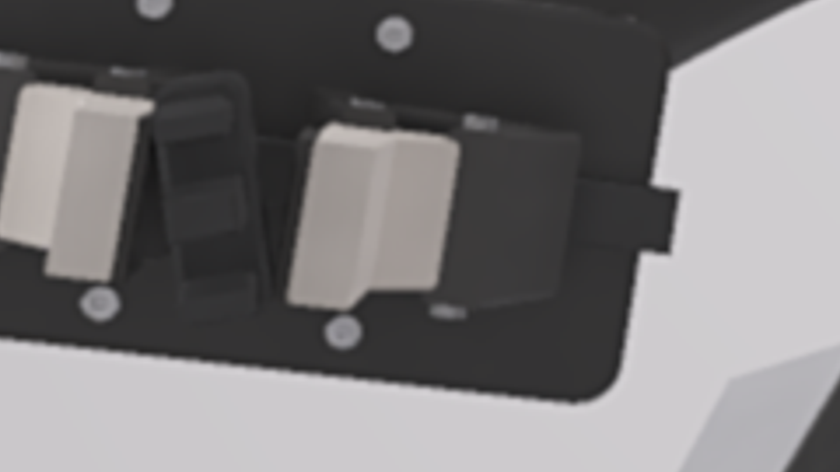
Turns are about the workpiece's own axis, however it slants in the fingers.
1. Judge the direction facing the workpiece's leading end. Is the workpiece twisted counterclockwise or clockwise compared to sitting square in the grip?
counterclockwise
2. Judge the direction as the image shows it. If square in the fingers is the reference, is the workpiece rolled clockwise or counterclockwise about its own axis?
counterclockwise
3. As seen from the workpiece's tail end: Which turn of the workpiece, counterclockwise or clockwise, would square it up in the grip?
counterclockwise
